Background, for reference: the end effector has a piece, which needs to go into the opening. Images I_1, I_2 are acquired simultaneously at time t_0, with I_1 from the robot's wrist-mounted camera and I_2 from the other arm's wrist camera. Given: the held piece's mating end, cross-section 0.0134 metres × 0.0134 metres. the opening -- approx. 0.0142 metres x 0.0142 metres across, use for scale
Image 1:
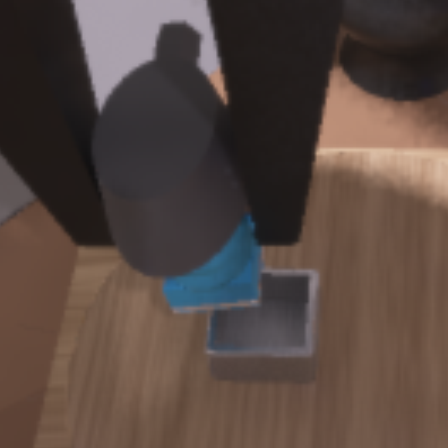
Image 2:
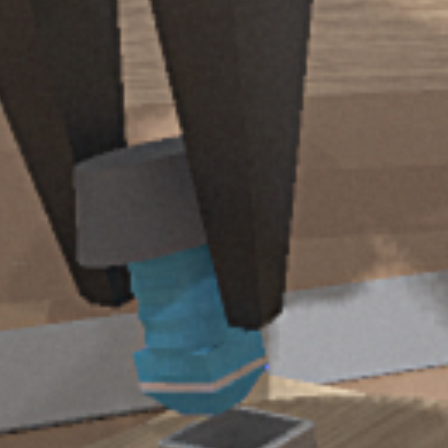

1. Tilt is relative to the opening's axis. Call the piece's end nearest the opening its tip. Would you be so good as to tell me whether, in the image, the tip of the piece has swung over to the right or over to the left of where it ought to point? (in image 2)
It has swung 5.9° over to the right.

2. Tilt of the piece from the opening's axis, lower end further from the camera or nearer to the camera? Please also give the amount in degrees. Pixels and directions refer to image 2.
Nearer, 6.1°

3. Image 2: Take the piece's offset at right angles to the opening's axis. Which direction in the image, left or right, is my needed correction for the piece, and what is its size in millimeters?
Right, 3 mm

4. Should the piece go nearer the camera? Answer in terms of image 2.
Yes
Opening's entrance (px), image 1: (263,309)
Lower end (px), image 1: (227,291)
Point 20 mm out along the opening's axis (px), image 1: (251,233)
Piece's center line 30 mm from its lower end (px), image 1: (173,167)
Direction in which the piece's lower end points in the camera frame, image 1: [0.16, 0.59, 0.79]
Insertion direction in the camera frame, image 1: [0.01, 0.58, 0.81]
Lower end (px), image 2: (212,407)
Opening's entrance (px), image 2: (236,430)
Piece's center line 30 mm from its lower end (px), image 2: (165,209)
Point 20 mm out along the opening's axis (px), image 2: (221,302)
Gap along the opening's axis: 0.002 m
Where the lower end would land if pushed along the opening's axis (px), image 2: (214,420)
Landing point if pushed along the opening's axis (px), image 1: (228,299)

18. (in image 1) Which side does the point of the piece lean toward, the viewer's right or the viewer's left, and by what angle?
The viewer's right, 8.1°

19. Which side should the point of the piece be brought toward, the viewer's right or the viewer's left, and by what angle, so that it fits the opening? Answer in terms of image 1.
The viewer's left, 8.1°
